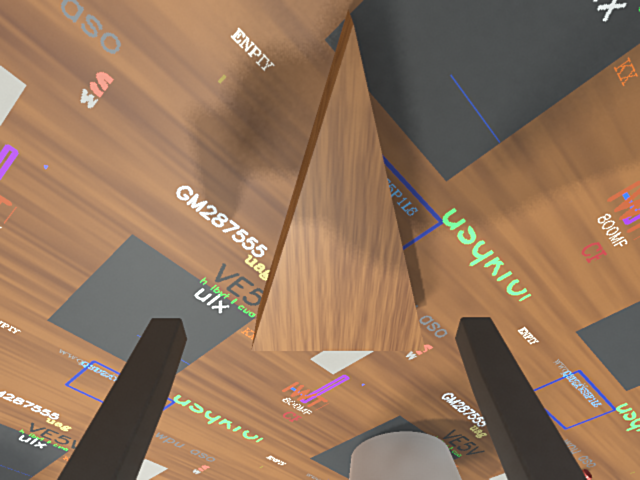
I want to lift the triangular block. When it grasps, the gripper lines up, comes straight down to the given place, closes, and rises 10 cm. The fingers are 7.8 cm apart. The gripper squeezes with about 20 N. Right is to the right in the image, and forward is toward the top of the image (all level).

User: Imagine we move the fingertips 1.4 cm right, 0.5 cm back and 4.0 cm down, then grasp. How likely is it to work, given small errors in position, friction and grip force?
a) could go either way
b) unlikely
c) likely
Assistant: c

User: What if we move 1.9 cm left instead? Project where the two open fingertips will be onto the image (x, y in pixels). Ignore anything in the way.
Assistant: [117, 329] and [390, 328]
